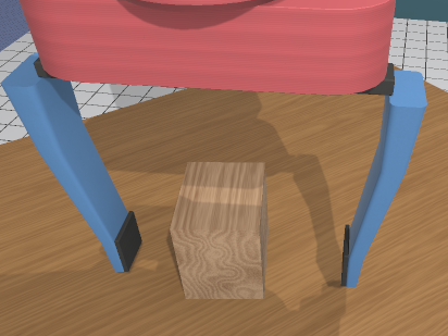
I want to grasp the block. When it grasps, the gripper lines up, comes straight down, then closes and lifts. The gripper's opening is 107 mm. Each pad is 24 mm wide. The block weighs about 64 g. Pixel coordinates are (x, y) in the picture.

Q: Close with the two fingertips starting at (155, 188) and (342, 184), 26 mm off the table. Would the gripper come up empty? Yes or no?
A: Yes
